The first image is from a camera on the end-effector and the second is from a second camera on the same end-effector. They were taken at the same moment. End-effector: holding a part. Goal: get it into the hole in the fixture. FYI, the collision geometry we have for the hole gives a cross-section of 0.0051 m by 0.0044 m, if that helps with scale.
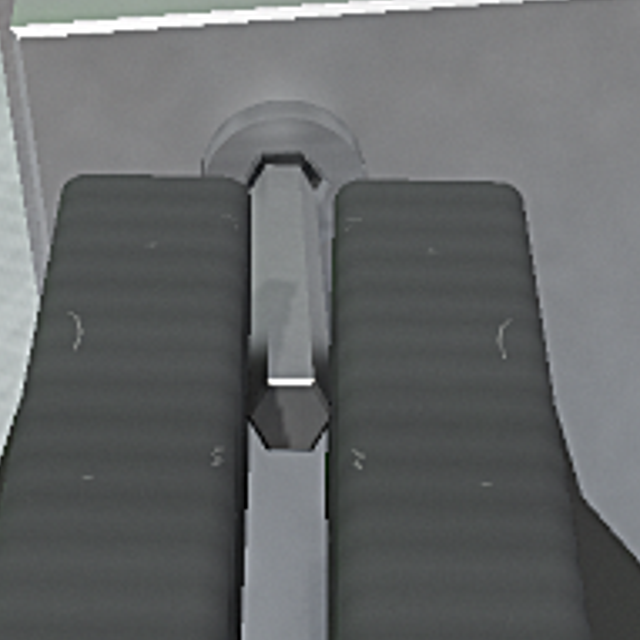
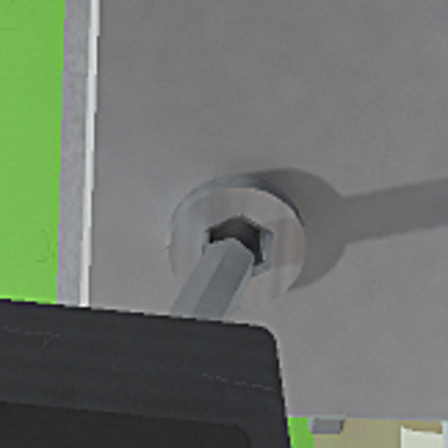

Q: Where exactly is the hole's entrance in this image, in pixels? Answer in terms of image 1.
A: (284, 186)
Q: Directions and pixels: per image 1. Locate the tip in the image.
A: (282, 191)
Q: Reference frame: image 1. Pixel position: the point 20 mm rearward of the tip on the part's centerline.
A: (285, 288)
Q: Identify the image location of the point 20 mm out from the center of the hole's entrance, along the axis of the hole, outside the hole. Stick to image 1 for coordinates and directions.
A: (295, 375)
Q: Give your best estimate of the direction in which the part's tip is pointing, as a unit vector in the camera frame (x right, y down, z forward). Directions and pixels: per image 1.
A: [-0.02, -0.22, 0.98]
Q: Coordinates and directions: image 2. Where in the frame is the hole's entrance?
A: (237, 250)
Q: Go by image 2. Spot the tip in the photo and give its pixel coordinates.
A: (230, 260)
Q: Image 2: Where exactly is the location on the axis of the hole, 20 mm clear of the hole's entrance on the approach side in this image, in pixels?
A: (259, 383)
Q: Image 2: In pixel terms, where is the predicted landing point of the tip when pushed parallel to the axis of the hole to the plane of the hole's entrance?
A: (228, 251)
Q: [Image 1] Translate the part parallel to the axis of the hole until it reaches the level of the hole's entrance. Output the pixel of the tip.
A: (281, 178)
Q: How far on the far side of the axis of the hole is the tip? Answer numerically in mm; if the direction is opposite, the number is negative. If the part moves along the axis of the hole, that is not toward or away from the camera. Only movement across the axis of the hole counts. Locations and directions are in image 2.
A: 0.0
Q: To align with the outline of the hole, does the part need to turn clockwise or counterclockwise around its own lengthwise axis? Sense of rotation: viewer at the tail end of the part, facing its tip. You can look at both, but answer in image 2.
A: Counterclockwise
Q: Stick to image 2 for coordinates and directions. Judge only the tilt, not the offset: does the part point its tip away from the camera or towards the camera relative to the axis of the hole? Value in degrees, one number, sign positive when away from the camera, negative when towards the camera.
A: 4
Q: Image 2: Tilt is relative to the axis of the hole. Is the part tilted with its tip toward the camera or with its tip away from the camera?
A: It's tilted 4° with its tip away from the camera.
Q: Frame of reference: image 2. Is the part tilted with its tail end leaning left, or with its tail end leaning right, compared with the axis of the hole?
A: Left
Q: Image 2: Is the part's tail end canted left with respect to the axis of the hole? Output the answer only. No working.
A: Yes
